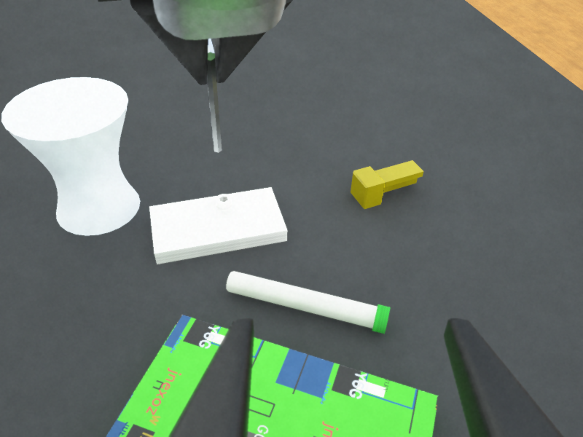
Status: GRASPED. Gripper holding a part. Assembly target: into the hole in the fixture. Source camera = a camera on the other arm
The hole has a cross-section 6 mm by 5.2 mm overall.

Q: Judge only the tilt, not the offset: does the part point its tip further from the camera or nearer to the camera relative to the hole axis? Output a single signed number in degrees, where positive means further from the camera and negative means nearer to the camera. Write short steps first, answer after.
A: Tip at (217, 149)
50 mm back along its center line: (212, 87)
If it were straight, that would be at (210, 74)
The difference has a component of 10.8 px nearer to the camera
At about 0.91 px/mm, that's 10.8 / 0.91 = 11.9 mm
Its top leans asin(11.9 / 50) = 14° that way, so its tip points further from the camera
Final answer: 14
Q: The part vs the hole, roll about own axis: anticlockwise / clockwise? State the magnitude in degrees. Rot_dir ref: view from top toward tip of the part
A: Hard to tell from this view: probably between 16° clockwise and 28° anticlockwise. A closer look or another angle would help.
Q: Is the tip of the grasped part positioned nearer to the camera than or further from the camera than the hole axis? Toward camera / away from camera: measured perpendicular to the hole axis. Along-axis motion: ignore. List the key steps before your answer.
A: Tip at (217, 149), hole at (223, 199)
Gap along the axis ≈ 36.6 mm
Pushed straight in, it lands at (222, 195)
Its miss has a component of 3.9 px further from the camera
Scale that way ≈ 1.0 px/mm
Offset = 3.9 / 1.0 = 3.9 mm
Final answer: Further
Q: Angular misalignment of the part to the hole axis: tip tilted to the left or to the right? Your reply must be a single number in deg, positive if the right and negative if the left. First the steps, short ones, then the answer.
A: Tip at (217, 149)
50 mm back along its center line: (212, 87)
If it were straight, that would be at (210, 74)
The difference has a component of 0.8 px to the right
At about 1.88 px/mm, that's 0.8 / 1.88 = 0.4 mm
Its top leans asin(0.4 / 50) = 0° that way
Final answer: 0
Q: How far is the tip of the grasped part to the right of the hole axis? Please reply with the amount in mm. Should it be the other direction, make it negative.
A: -0.7
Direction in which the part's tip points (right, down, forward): [-0.06, 0.55, 0.84]
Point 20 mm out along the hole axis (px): (221, 174)
